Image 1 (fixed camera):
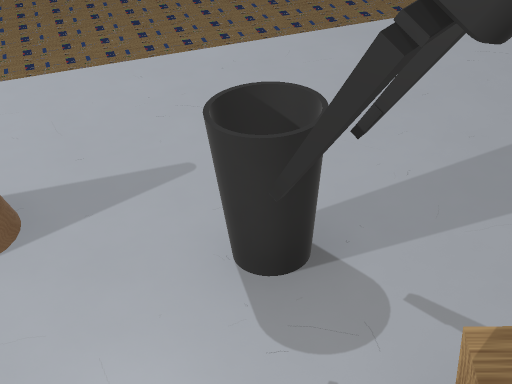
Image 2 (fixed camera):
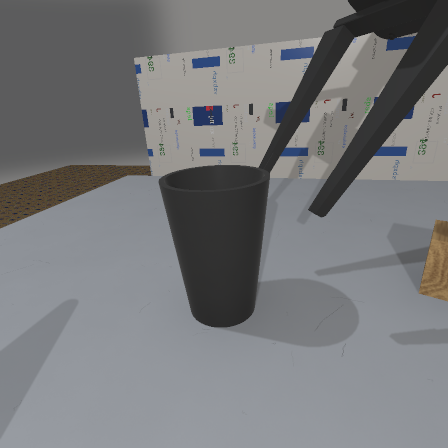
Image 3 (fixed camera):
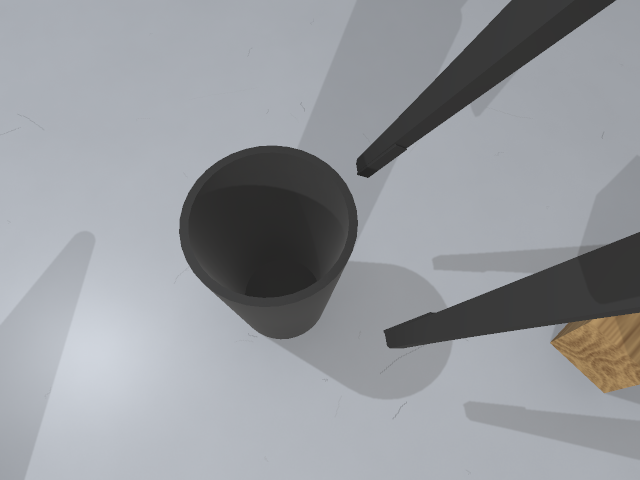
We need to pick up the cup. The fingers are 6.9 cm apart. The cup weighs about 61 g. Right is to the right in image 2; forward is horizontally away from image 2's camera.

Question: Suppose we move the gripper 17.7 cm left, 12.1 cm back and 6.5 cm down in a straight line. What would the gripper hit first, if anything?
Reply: The cup
